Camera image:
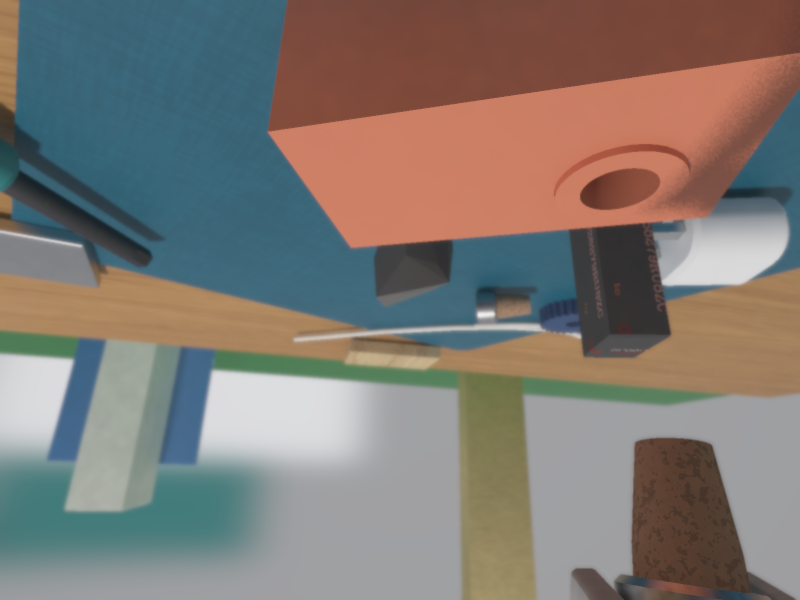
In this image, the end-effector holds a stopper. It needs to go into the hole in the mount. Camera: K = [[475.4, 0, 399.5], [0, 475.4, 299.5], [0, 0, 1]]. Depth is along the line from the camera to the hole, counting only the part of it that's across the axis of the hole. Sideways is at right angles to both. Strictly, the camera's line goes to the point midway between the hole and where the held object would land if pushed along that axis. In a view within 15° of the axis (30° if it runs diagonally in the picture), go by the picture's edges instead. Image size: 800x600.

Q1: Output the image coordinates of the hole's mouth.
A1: [618, 190]
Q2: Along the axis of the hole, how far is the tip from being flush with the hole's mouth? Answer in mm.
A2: 48.1 mm
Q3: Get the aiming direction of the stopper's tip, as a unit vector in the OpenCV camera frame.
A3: [0.13, -0.89, 0.44]
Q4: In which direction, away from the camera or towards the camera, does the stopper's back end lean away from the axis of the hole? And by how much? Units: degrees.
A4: 8° towards
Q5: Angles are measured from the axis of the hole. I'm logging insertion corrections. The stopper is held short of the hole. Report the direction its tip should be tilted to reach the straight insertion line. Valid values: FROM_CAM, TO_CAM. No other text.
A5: TO_CAM
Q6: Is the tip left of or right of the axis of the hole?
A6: Right
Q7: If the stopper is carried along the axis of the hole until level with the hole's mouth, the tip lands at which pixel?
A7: [627, 179]
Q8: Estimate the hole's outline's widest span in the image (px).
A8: 82
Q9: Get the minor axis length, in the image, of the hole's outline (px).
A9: 38
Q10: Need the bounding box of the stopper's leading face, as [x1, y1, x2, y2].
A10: [634, 437, 712, 451]
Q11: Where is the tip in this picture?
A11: [672, 445]
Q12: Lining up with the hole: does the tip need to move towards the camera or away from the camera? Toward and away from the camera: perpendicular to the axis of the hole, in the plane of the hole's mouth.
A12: Away
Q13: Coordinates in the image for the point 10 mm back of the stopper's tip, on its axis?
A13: [680, 516]
